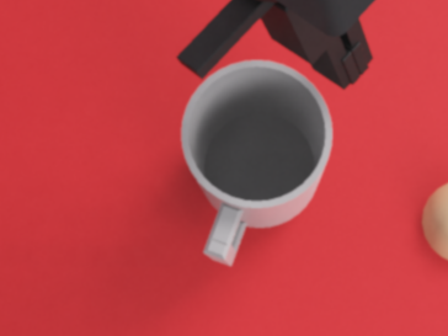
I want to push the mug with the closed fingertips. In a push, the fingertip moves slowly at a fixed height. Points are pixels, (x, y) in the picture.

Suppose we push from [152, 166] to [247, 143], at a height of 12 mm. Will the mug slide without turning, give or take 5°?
No
